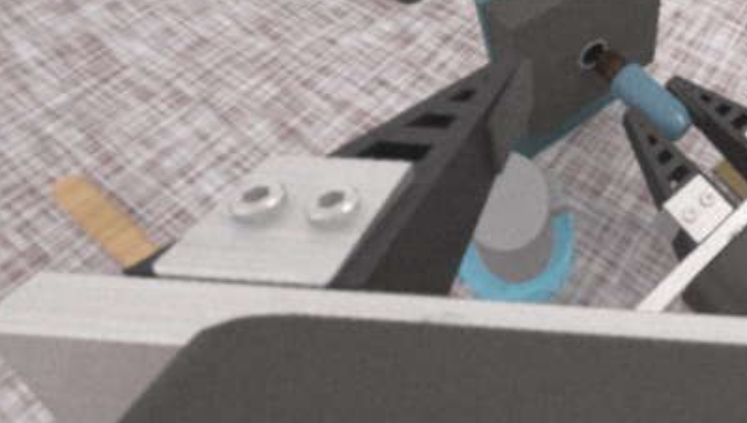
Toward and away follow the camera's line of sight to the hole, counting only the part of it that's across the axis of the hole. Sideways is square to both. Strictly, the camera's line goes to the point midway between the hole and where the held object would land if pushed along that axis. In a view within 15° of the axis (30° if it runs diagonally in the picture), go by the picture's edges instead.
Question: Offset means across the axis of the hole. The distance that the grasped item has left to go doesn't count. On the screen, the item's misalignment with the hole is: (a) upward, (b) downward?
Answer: (a) upward

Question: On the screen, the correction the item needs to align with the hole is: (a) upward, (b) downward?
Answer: (b) downward

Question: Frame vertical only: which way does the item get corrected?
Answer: Toward the bottom

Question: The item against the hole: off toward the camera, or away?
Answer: away

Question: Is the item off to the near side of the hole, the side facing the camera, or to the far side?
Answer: far
